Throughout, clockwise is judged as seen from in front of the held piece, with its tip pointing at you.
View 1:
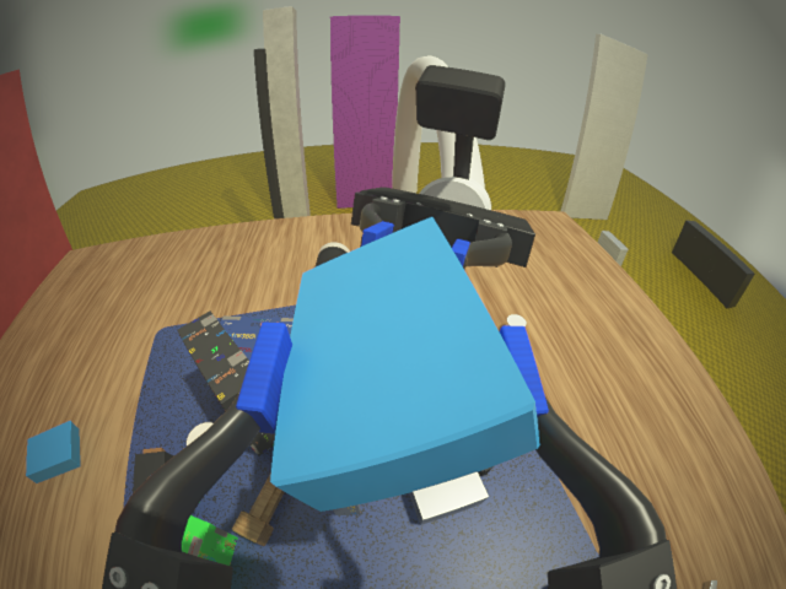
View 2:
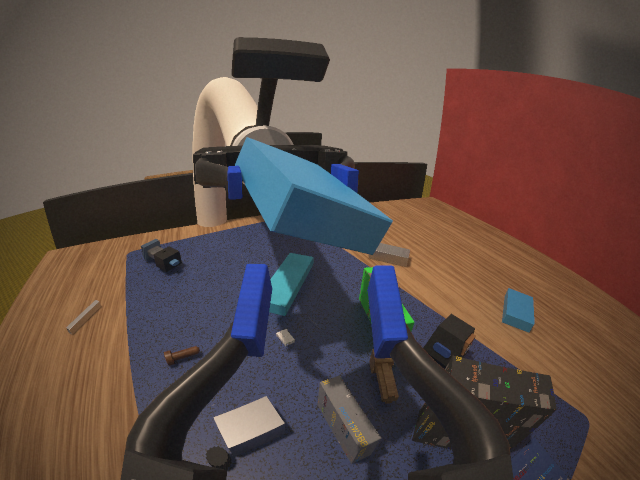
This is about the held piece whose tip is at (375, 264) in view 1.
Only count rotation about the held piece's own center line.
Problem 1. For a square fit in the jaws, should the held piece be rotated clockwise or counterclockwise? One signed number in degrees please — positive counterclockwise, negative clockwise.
23
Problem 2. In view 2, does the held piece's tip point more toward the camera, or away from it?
toward
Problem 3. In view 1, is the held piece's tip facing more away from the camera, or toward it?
away
